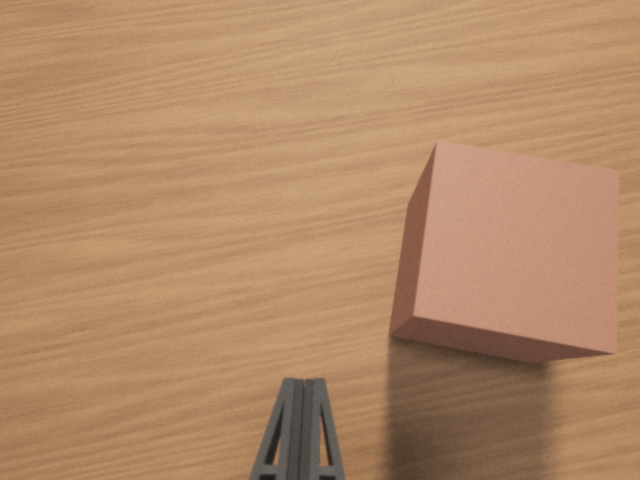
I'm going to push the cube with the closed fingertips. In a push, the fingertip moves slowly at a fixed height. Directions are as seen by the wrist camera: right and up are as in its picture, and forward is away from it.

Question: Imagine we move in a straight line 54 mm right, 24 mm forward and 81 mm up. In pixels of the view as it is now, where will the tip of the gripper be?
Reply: (469, 119)

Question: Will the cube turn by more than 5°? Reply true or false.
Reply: true

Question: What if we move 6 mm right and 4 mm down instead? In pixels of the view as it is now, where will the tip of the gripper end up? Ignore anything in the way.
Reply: (325, 398)

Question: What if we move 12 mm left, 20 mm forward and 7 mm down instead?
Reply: (270, 387)
